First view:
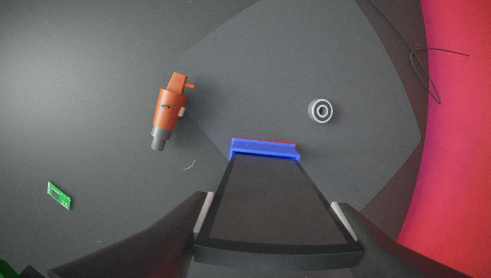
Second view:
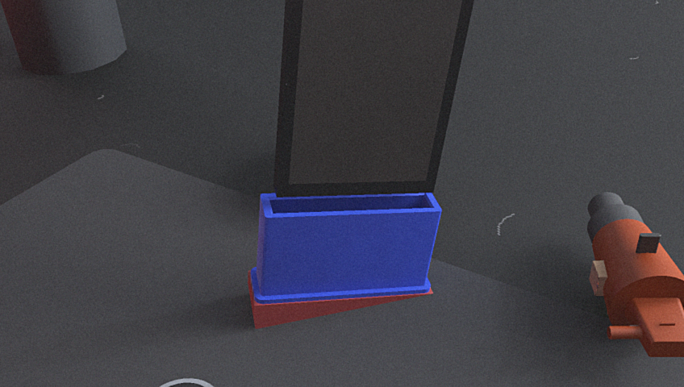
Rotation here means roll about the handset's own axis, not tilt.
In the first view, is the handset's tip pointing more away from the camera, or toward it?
away

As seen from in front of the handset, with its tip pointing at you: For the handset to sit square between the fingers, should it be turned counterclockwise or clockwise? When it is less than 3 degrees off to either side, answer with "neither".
neither
